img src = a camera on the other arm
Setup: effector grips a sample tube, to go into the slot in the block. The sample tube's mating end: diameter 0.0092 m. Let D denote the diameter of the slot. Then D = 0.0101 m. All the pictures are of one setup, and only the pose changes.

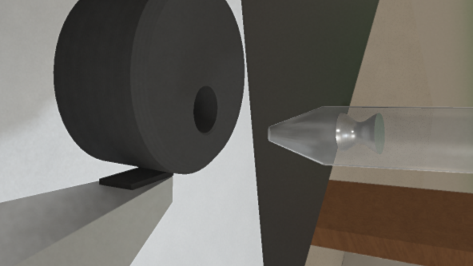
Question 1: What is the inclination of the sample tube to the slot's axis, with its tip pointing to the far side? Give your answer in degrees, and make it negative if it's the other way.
-14
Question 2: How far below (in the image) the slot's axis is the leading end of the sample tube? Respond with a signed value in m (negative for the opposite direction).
0.0036
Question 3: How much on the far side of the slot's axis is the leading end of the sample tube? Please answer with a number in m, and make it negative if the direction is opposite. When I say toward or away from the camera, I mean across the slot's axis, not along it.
-0.0136
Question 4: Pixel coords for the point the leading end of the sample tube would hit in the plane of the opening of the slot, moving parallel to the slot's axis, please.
[169, 124]

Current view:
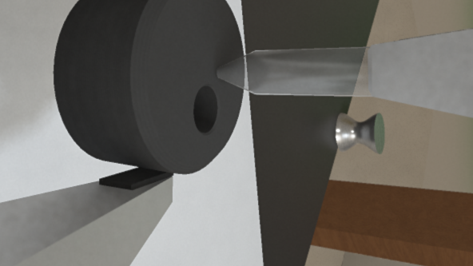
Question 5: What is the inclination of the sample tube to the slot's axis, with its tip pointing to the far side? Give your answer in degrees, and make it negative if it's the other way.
-7
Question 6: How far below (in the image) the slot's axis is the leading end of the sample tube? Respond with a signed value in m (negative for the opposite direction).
-0.0080
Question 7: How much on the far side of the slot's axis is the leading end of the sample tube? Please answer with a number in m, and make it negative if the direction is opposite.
0.0038
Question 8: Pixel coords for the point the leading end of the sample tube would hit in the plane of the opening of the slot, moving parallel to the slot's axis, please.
[217, 72]

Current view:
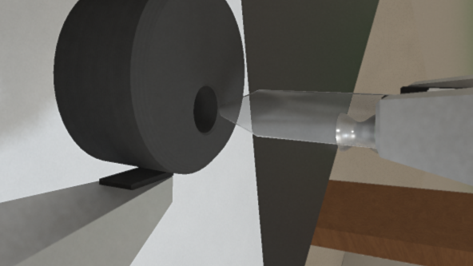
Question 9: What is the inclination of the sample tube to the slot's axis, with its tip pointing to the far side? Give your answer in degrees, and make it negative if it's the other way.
0
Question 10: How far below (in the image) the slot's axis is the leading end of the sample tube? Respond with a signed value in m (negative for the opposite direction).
0.0000
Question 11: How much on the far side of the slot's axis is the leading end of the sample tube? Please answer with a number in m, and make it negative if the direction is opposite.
0.0000
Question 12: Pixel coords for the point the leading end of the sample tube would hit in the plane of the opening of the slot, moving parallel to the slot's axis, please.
[207, 109]
